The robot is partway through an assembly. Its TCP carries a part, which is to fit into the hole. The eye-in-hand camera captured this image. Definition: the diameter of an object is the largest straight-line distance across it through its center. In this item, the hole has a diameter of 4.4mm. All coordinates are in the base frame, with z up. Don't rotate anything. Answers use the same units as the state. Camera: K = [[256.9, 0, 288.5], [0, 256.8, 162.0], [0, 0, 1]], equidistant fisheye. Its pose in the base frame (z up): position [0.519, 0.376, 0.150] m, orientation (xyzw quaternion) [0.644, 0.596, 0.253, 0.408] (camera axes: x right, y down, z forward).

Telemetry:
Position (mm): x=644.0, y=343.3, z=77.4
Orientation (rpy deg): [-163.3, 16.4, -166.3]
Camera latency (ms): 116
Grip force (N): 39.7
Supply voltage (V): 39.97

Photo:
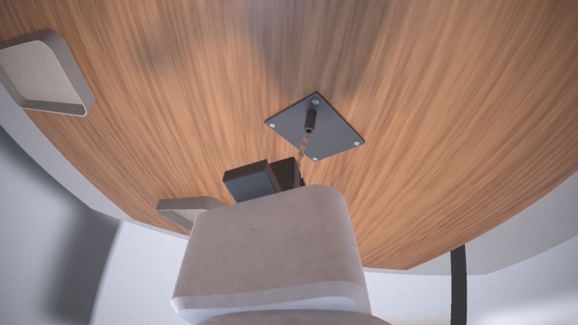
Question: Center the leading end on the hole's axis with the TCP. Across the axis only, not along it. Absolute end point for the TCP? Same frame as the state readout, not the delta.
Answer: x=649.3, y=342.9, z=77.4
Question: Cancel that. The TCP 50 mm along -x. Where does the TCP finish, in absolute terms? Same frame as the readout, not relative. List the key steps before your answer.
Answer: Now at x=644.0, y=343.3, z=77.4
Move by x=-50.0, y=0.0, z=0.0
x: 644.0 - 50.0 = 594.0
y: 343.3 + 0.0 = 343.3
z: 77.4 + 0.0 = 77.4
=> x=594.0, y=343.3, z=77.4
